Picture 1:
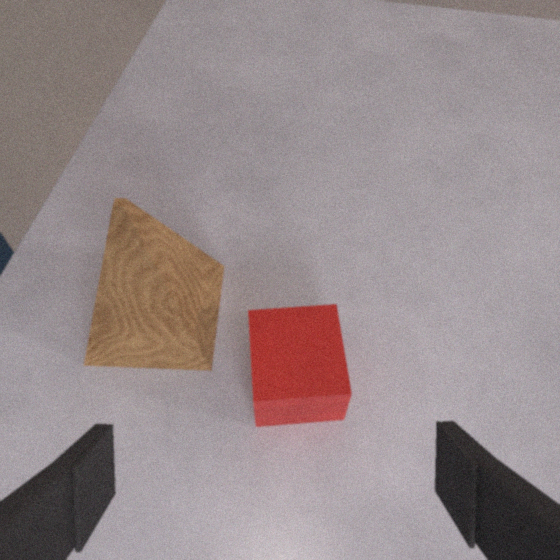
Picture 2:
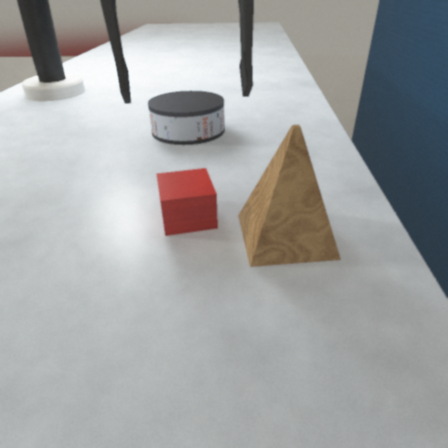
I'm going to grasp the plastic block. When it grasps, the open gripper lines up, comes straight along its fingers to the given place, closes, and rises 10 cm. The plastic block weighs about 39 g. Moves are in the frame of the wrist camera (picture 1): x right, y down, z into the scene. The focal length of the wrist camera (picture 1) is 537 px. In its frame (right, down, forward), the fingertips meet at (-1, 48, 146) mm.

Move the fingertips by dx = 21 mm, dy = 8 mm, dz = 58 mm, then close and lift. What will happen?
The fingers miss it, and close on air.
